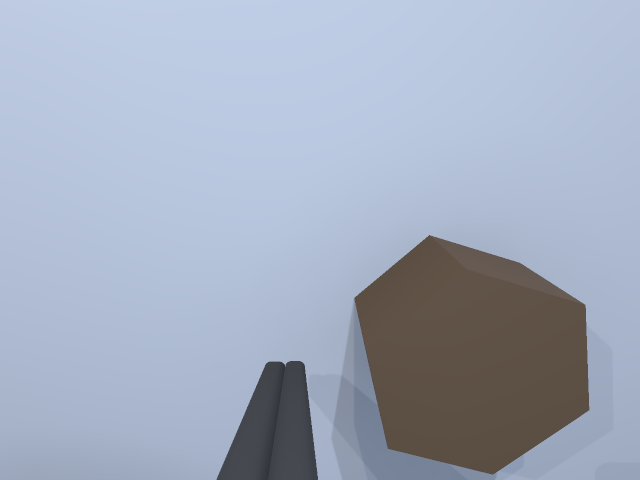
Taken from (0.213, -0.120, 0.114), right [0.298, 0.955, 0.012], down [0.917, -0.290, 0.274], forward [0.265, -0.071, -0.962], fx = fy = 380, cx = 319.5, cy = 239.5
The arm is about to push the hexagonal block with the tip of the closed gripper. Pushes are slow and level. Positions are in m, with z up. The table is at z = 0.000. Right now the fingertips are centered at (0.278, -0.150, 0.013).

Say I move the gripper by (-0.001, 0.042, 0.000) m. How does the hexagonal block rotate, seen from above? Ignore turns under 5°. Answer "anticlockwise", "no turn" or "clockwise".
clockwise

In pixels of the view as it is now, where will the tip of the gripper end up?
(417, 331)

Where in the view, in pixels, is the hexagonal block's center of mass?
(459, 348)

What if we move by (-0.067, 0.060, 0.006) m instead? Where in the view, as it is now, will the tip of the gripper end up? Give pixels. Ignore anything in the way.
(436, 84)
